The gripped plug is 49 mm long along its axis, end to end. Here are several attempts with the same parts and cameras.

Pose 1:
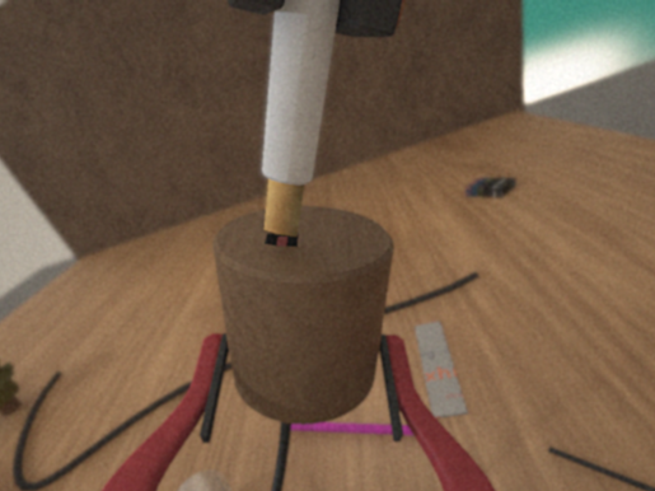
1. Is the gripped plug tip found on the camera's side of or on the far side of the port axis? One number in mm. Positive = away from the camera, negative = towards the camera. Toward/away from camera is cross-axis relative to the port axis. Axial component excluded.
-2.5
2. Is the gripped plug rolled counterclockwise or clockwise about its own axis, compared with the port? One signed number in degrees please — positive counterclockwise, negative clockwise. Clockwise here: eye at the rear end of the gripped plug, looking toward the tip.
2
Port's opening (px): (281, 238)
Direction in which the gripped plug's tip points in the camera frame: [-0.18, 0.82, 0.54]
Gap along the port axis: 3.6 mm

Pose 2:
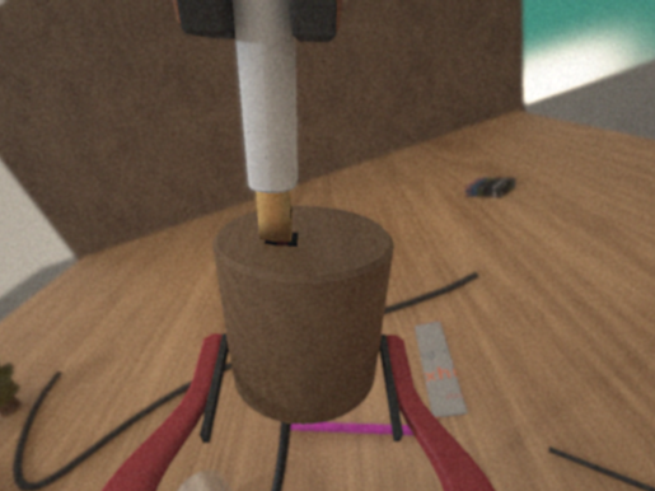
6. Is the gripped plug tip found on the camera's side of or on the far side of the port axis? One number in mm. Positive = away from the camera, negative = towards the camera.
0.8
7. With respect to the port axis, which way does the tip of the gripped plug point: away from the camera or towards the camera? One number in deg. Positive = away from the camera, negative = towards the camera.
0
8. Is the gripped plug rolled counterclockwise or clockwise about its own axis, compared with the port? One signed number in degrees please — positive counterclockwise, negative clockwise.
0
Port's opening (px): (281, 238)
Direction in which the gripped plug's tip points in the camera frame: [-0.03, 0.83, 0.56]
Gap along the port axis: 0.7 mm

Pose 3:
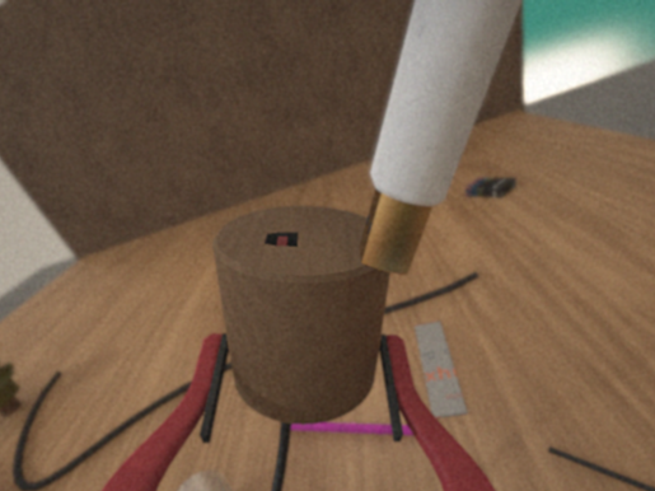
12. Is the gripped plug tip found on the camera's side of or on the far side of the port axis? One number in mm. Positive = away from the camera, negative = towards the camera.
-26.8
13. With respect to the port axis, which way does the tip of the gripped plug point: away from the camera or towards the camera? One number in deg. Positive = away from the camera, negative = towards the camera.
1
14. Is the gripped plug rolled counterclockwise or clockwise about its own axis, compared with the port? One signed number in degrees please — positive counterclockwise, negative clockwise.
-2
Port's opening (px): (281, 238)
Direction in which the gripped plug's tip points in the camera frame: [-0.19, 0.81, 0.56]
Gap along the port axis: 8.5 mm

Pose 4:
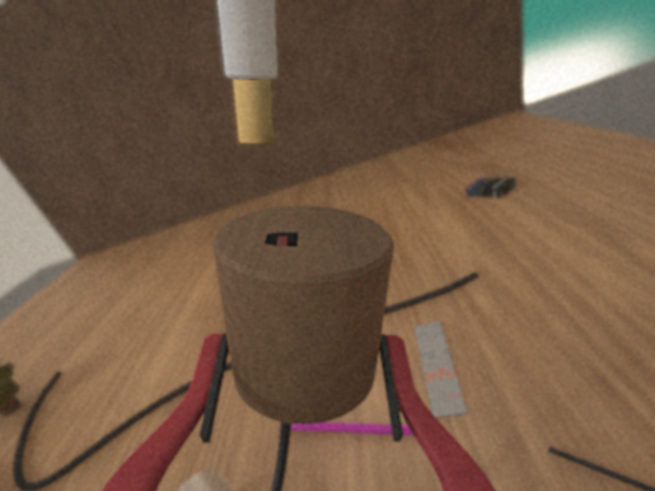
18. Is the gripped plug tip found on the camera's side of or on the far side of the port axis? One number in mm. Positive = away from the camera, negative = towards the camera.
7.6
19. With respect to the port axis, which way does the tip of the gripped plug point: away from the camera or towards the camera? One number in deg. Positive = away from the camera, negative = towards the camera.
0
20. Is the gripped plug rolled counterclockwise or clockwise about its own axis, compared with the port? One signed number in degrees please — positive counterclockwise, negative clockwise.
5
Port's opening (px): (281, 238)
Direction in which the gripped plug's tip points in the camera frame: [-0.03, 0.83, 0.56]
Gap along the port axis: 20.2 mm
